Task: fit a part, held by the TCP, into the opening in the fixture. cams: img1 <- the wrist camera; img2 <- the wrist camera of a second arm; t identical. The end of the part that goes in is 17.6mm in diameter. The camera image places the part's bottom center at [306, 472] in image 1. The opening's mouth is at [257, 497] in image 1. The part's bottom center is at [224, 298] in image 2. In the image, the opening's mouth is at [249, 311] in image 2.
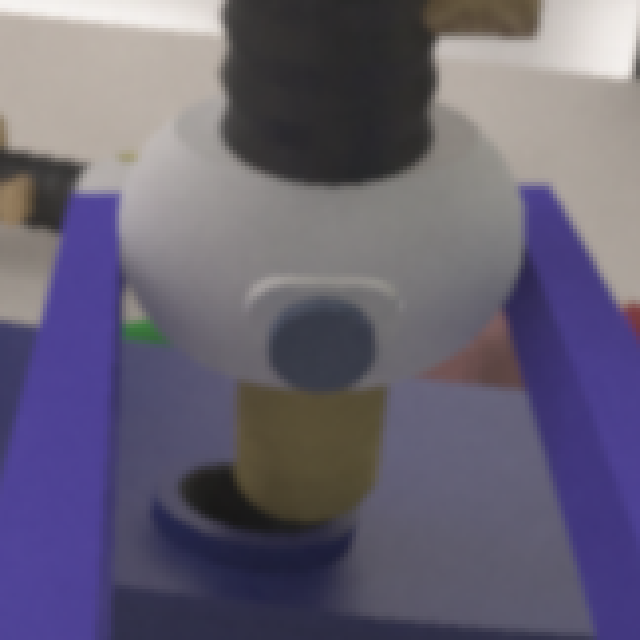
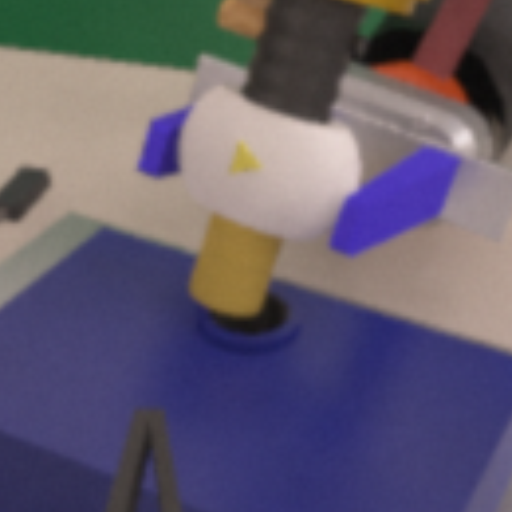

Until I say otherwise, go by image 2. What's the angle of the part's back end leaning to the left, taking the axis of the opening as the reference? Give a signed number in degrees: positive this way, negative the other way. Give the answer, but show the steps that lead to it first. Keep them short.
Bottom at [224, 298]
50 mm back along its center line: [287, 99]
If it were straight, that would be at [228, 107]
The difference has a component of 59.8 px to the right
At about 4.6 px/mm, that's 59.8 / 4.6 = 13.0 mm
Its back end leans asin(13.0 / 50) = 15° that way, so its bottom points to the left
Answer: -15

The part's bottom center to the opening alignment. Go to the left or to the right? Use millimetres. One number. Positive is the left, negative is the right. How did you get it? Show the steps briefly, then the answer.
Bottom at [224, 298], opening at [249, 311]
Gap along the axis ≈ 3.1 mm
Pushed straight in, it lands at [224, 309]
Its miss has a component of 25.7 px to the left
Scale that way ≈ 4.24 px/mm
Offset = 25.7 / 4.24 = 6.1 mm
Answer: -6.1

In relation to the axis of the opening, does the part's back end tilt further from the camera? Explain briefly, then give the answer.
If it were straight, the part would be seen about 55° from end-on
It's seen about 70° from end-on
Its back end leans 70 - 55 = 15° further from the camera, so its bottom points nearer to the camera
Answer: yes

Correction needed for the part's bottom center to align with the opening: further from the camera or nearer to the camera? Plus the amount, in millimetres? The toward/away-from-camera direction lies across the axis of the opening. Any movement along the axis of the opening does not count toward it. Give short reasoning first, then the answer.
Image 2: bottom at [224, 298], opening at [249, 311]
Image 1: bottom at [306, 472], opening at [257, 497]
Let g be the gap along the axis, d the offset away from image 2's camera, and s the offset to the right in image 2
s ≈ -6.1 mm
In image 2 it looks 2.7 mm out along the axis: 0.81 g + 0.58 d + 0.01 s = 2.7
In image 1 it looks 4.0 mm out along the axis: 0.9 g - 0.37 d - 0.23 s = 4.0
Solving: g = 3.1 mm, d = 0.5 mm
Answer: nearer, 0.5 mm
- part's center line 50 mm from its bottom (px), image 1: [327, 114]
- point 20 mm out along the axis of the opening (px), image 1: [284, 344]
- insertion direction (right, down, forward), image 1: [-0.13, 0.98, 0.14]
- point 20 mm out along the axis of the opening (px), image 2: [252, 240]
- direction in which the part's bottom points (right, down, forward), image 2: [-0.31, 0.91, 0.26]
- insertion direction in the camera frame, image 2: [-0.07, 0.85, 0.52]
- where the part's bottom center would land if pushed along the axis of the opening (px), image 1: [302, 494]
